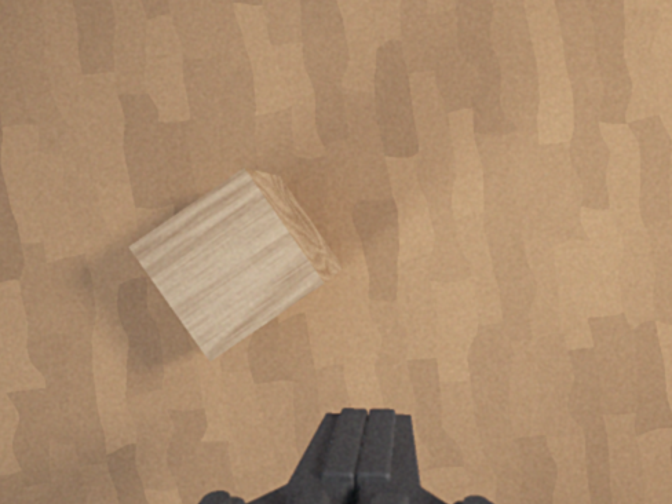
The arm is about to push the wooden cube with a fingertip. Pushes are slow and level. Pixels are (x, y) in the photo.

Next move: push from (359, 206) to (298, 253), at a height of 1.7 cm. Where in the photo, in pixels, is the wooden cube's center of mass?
(248, 258)

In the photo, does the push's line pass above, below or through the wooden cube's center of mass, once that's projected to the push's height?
Below it

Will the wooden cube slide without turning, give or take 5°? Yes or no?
No
